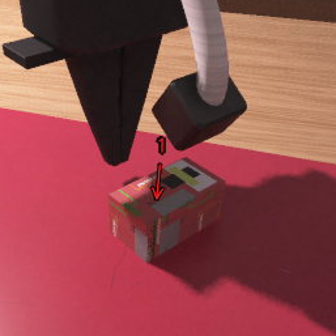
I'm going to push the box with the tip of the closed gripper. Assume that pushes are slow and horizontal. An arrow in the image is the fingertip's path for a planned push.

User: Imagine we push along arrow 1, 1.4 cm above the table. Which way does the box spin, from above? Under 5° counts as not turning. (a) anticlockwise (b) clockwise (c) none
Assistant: c
